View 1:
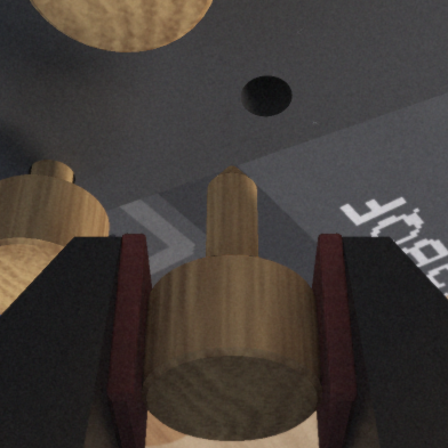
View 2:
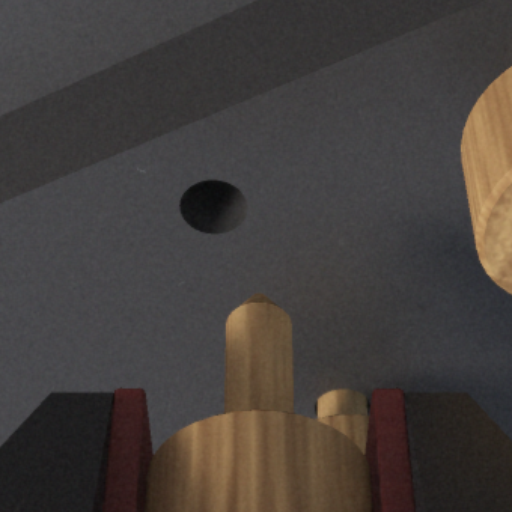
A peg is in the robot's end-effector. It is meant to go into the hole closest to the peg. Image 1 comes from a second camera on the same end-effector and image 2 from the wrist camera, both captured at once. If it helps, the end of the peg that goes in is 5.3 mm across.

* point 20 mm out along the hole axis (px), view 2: (207, 378)
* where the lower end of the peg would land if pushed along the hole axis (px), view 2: (258, 204)

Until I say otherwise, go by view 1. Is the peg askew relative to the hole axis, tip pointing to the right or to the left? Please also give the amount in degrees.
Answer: 0 deg

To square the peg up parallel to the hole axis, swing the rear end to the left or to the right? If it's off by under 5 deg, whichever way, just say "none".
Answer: none
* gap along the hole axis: 11.6 mm
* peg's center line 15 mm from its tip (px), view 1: (232, 278)
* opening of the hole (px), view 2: (213, 207)
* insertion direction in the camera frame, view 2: [0.00, -0.81, 0.59]

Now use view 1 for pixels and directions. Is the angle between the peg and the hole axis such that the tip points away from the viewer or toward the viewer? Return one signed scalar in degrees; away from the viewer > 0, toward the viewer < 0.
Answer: 0

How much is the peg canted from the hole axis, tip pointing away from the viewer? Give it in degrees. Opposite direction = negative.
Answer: 0
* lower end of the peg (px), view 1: (232, 169)

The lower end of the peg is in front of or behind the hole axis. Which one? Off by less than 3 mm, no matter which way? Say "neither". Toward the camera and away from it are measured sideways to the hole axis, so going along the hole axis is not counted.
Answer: neither

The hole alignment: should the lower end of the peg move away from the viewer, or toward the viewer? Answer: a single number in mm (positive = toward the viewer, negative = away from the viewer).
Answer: 0.2
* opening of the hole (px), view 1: (266, 96)

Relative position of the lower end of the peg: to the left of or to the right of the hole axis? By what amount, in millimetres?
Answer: 4.0 mm left

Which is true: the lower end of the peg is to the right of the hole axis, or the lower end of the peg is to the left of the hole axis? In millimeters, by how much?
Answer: 4.0 mm left
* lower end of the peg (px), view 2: (258, 298)
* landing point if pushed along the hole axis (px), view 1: (232, 98)
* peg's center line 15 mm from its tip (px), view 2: (258, 442)
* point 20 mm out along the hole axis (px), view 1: (271, 225)
